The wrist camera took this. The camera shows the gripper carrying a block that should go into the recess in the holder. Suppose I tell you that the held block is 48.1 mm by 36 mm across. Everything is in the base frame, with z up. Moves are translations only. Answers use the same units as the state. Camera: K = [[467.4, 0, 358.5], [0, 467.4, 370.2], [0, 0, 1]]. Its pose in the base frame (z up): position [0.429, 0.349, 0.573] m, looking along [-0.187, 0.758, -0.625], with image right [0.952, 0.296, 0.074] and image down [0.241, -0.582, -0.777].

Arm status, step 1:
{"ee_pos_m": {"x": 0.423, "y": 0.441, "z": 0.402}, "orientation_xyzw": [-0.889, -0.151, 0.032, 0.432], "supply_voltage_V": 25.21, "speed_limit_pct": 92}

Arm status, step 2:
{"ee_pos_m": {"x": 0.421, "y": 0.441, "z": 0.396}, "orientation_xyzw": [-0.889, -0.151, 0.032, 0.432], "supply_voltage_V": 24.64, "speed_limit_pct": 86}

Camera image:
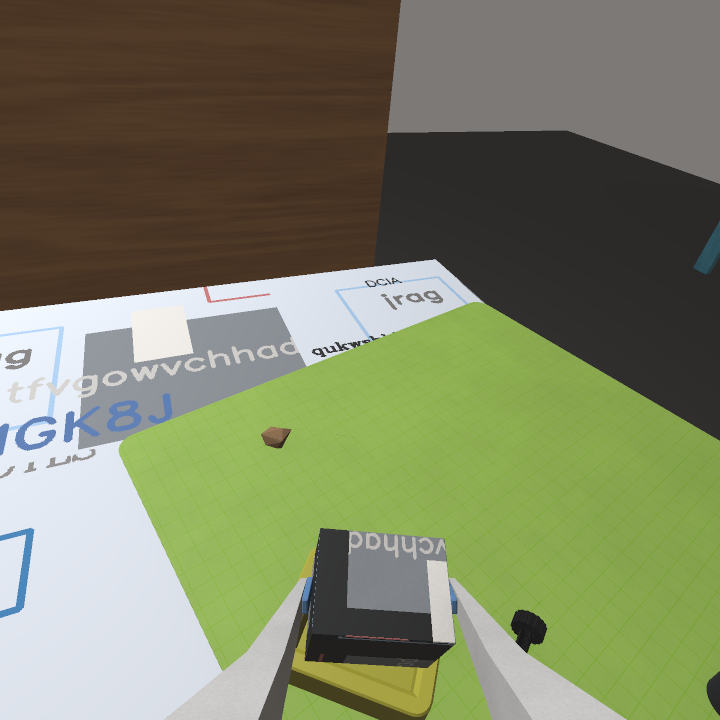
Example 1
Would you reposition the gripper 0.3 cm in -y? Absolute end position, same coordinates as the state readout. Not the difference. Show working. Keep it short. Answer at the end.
Now at {"x": 0.421, "y": 0.441, "z": 0.396}
Move by {"x": 0.000, "y": -0.003, "z": 0.000}
x: 0.421 + 0.000 = 0.421
y: 0.441 - 0.003 = 0.438
z: 0.396 + 0.000 = 0.396
=> {"x": 0.421, "y": 0.438, "z": 0.396}

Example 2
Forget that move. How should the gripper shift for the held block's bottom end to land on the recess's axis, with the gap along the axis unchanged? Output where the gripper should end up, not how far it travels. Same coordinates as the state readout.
{"x": 0.421, "y": 0.441, "z": 0.396}
